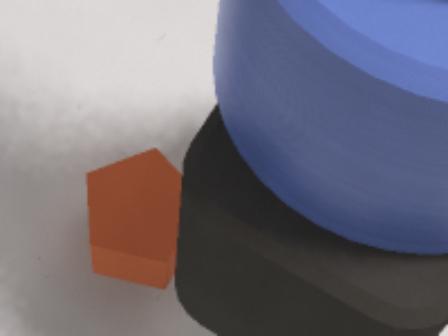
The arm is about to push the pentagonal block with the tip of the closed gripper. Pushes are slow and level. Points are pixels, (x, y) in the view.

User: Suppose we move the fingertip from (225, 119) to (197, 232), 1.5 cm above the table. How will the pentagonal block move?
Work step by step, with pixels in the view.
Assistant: In the view, it goes mostly down.
The center of mass is at (140, 220). Projected to the push's height, it's at (140, 215).
The push's line passes right of the center of mass.
Pushing down, right of the center of mass, turns it clockwise.
Answer: It slides, and turns clockwise by about 35° (seen from above).
